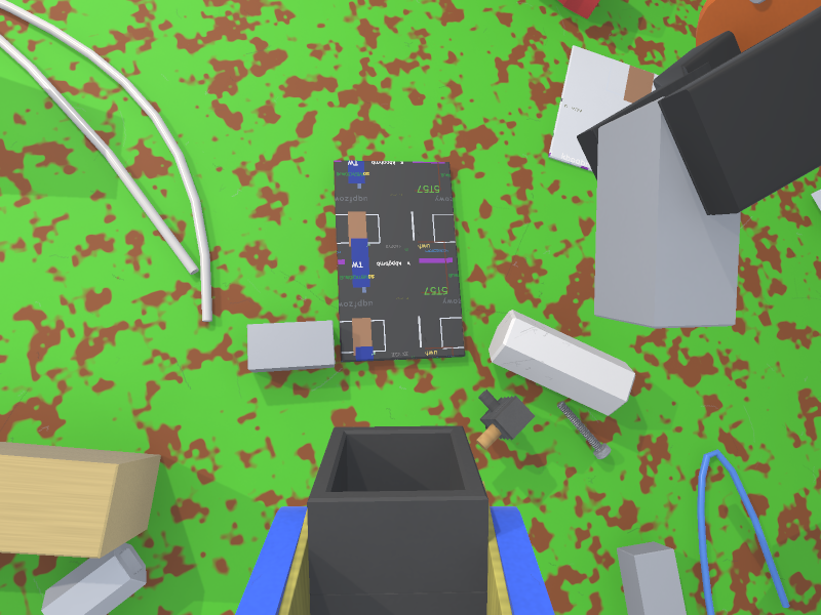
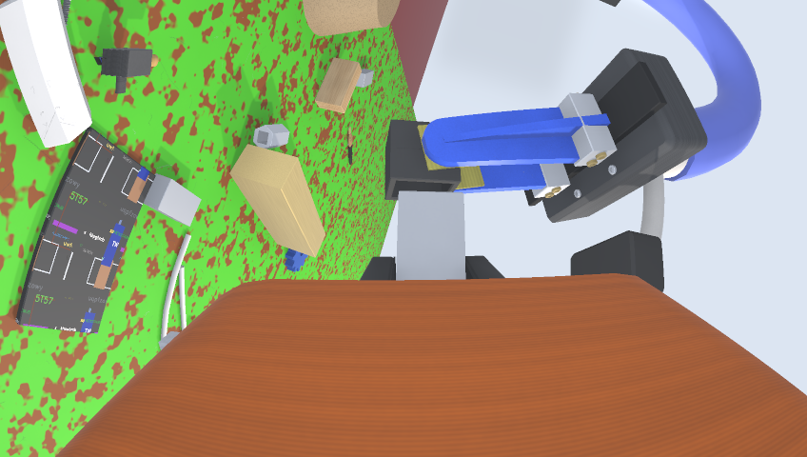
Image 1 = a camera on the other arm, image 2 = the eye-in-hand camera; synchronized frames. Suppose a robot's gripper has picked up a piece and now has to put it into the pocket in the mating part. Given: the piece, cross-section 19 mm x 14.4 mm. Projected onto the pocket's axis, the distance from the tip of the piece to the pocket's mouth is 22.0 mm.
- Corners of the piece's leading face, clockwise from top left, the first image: (594, 316), (662, 314), (735, 326), (653, 328)
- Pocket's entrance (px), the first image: (398, 456)
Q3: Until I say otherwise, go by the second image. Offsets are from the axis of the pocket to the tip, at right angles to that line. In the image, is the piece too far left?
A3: No
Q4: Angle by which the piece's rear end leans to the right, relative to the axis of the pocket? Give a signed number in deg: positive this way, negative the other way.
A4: -2
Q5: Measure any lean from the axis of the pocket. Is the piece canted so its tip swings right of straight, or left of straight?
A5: Right
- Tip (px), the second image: (429, 199)
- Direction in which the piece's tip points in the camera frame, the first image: [0.01, 1.00, 0.09]
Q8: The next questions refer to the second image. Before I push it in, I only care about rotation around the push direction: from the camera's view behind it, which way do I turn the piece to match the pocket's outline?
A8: Clockwise
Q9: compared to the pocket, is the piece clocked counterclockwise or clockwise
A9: counterclockwise
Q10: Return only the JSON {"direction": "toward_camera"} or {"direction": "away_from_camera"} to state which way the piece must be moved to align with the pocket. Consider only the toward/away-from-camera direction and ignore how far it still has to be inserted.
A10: {"direction": "away_from_camera"}
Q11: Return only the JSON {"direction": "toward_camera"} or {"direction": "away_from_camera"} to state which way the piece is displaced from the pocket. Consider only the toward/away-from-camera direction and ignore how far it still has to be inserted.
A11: {"direction": "toward_camera"}
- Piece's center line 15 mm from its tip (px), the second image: (429, 247)
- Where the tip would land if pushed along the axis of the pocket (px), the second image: (427, 138)
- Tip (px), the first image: (658, 320)
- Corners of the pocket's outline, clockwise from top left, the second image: (396, 181), (452, 184), (442, 200), (391, 198)
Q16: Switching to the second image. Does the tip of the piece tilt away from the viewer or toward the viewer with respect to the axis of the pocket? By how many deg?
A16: 0°
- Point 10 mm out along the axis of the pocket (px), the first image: (397, 398)
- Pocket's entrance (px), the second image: (420, 191)
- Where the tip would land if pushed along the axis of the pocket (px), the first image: (652, 439)
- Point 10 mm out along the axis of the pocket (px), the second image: (421, 212)
